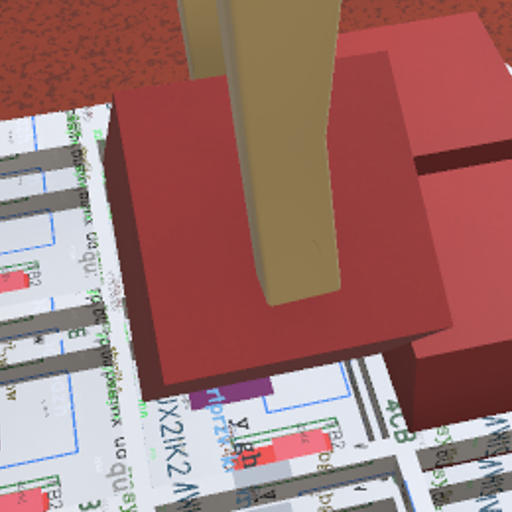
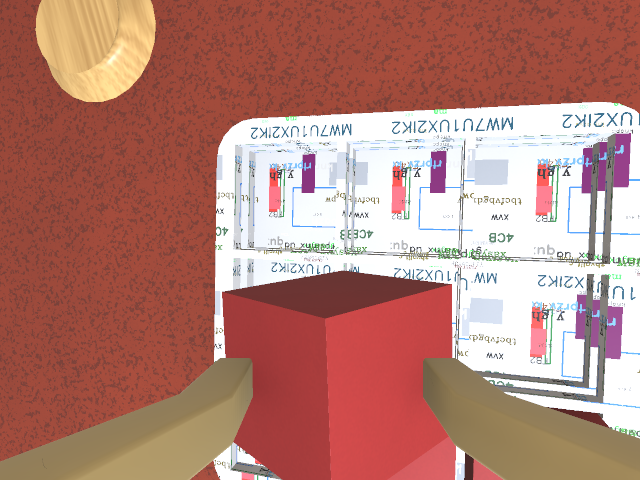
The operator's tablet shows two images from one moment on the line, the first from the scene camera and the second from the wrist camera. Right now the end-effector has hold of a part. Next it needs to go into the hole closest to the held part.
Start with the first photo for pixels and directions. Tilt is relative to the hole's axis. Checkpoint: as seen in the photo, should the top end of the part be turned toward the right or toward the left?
left

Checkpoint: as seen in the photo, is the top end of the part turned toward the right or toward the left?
right

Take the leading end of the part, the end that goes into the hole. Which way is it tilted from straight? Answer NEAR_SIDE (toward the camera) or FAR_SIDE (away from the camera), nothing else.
FAR_SIDE

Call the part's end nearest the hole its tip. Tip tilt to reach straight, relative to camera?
33° toward the camera.

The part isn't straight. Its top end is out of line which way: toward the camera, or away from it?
toward

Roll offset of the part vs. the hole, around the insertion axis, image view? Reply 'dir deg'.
ccw 2

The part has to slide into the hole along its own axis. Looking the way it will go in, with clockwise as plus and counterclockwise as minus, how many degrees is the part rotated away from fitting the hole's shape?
-2°
